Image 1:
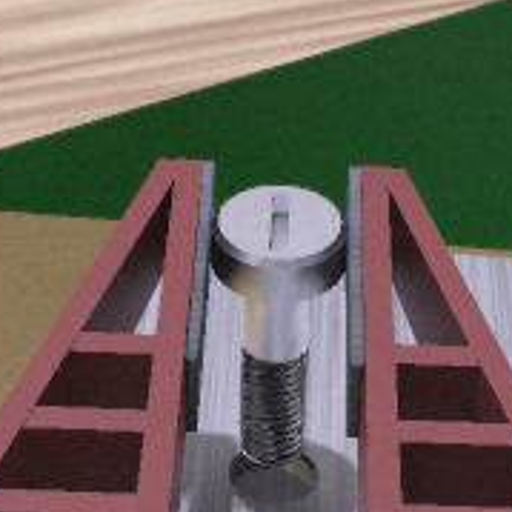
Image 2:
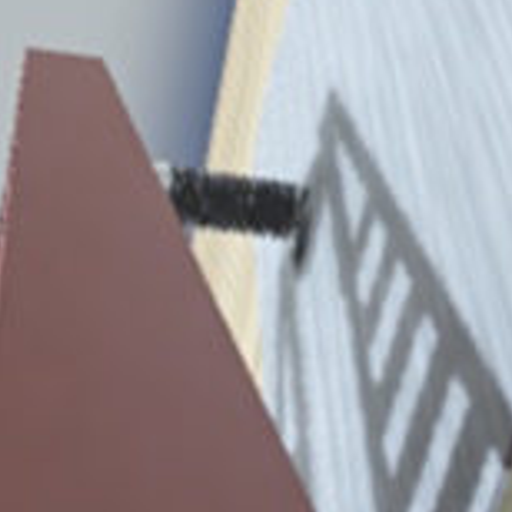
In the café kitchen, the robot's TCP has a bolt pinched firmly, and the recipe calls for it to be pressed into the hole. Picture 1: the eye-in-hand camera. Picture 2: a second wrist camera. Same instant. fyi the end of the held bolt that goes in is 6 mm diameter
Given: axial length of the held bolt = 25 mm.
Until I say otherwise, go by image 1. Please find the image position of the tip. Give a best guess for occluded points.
(271, 445)
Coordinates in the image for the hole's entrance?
(273, 473)
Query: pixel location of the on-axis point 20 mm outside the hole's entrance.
(290, 289)
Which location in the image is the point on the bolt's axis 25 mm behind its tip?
(279, 224)
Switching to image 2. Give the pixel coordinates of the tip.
(294, 212)
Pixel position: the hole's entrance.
(301, 230)
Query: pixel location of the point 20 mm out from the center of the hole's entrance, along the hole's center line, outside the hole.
(89, 185)
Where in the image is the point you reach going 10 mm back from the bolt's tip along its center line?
(190, 197)
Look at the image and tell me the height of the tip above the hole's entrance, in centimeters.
0.04 cm
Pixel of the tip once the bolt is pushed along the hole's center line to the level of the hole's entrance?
(298, 213)
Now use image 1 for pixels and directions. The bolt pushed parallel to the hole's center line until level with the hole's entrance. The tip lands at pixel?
(271, 449)
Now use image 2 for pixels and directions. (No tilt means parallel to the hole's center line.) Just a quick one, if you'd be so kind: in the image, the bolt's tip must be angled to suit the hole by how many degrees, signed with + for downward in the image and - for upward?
+4°
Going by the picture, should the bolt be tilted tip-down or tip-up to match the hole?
tip-down
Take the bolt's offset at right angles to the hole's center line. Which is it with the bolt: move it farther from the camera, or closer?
Move it closer to the camera, 3.0 mm.
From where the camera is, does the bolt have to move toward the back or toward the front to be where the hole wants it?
front
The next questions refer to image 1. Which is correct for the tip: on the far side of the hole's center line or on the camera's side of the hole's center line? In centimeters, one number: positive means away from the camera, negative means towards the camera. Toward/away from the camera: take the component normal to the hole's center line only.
+0.34
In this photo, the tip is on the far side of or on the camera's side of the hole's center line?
Far side
